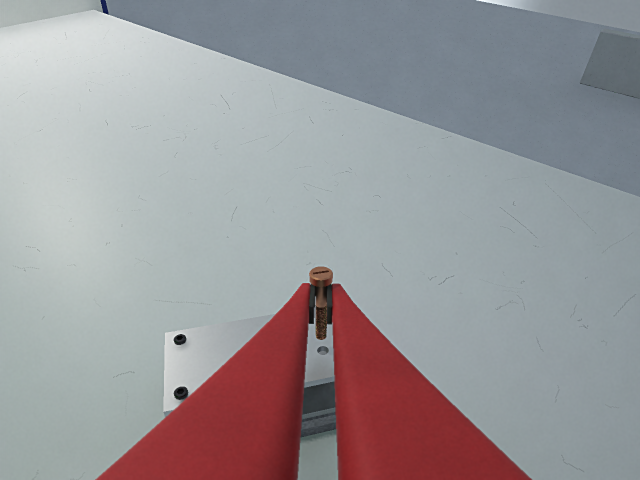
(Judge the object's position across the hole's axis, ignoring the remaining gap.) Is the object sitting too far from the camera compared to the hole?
No
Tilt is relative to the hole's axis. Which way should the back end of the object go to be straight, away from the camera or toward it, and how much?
Toward the camera, 3 degrees.
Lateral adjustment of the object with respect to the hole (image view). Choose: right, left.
Right
